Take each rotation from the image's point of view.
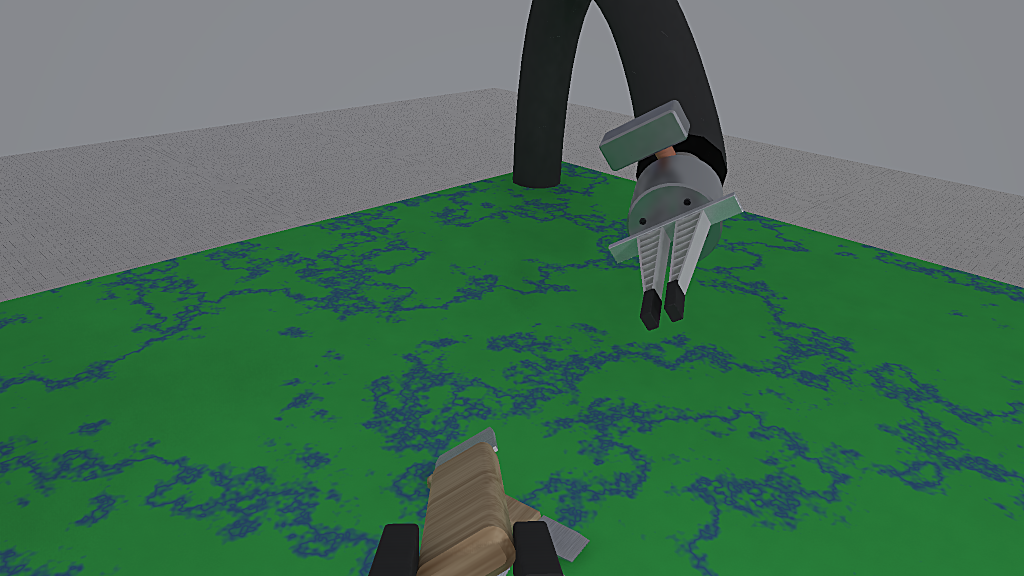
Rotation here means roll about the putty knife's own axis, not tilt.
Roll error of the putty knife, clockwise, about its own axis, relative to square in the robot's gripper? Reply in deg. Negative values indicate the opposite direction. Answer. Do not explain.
-30

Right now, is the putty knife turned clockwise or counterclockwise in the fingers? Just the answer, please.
Counterclockwise
